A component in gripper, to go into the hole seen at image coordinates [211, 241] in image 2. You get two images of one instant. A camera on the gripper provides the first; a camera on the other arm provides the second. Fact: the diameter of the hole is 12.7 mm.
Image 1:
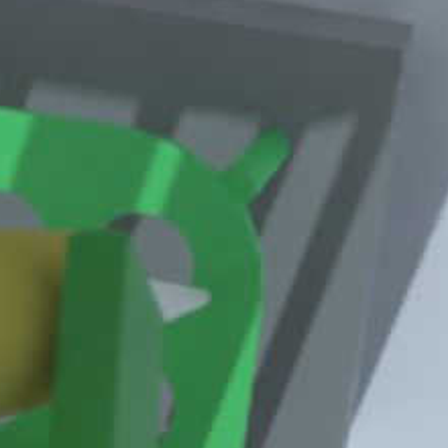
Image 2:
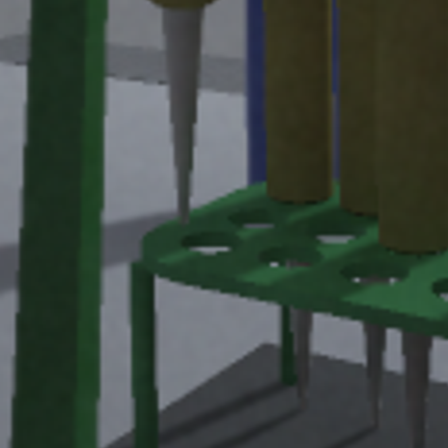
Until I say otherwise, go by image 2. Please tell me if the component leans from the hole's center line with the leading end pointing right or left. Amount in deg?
left, 1°
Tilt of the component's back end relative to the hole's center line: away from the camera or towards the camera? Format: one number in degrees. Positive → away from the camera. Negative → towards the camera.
-12
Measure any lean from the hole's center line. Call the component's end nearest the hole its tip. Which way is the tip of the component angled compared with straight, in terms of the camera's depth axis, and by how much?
Away from the camera, 12°
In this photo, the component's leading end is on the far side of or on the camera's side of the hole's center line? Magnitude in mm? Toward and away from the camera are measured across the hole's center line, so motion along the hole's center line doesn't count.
far side, 6.5 mm
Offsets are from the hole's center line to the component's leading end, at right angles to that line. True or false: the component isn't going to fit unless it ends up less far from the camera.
True
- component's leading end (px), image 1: (202, 297)
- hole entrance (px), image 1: (140, 264)
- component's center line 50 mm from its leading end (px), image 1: (62, 314)
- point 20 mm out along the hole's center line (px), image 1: (106, 299)
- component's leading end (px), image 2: (183, 223)
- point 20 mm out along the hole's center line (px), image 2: (209, 142)
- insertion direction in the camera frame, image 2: [0.02, 0.99, 0.10]
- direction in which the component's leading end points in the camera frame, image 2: [0.00, 0.95, 0.30]
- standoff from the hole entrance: 1.9 mm
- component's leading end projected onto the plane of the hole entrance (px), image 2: (184, 232)
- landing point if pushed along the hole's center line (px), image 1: (205, 293)
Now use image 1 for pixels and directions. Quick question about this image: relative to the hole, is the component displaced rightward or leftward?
It's displaced rightward.
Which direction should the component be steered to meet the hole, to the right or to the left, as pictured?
It should be steered to the left.
